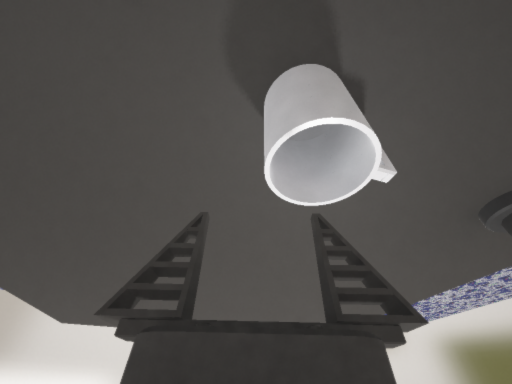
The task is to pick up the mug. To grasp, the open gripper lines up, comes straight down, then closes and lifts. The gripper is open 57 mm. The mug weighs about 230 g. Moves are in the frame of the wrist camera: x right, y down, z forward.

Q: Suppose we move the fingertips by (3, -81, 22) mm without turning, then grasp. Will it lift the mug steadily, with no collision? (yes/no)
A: no

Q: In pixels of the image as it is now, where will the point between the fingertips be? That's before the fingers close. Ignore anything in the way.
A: (264, 88)
